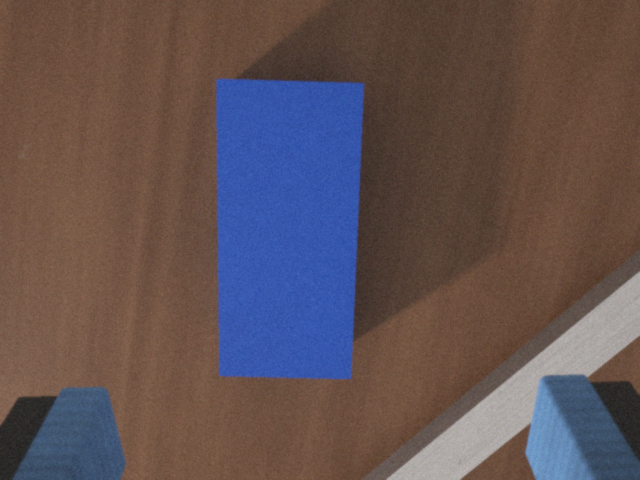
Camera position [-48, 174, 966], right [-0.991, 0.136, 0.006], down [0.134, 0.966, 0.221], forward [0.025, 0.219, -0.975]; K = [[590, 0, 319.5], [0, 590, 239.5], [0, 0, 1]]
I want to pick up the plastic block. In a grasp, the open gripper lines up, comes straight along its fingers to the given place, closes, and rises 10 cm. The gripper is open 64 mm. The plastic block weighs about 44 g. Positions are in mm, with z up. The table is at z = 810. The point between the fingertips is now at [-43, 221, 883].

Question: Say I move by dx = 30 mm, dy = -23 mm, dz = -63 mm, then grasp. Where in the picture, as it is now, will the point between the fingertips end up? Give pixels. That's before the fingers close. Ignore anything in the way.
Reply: [189, 224]

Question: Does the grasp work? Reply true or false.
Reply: false
